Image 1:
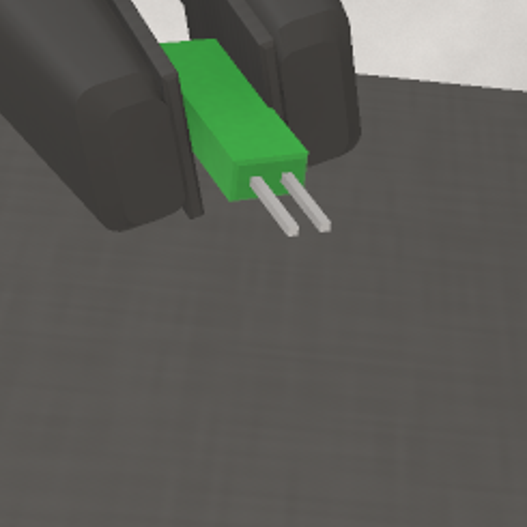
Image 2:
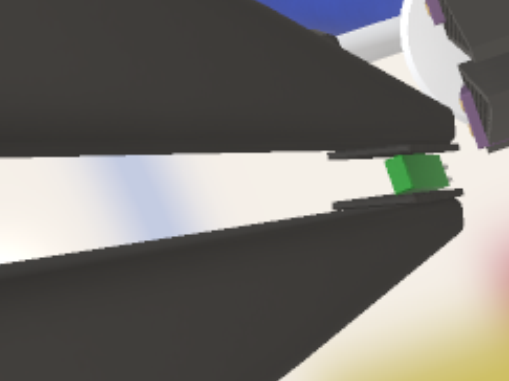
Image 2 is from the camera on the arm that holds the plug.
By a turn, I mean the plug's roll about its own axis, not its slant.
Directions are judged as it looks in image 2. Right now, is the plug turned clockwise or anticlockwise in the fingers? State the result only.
Anticlockwise

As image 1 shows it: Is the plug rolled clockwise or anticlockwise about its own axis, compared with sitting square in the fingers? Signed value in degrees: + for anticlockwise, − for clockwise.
-15.1

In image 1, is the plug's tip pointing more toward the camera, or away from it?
Toward

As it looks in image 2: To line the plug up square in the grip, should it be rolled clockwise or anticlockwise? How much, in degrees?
Clockwise, 15.1°

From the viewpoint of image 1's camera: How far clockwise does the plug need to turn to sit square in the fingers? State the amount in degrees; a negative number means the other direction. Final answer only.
-15.1
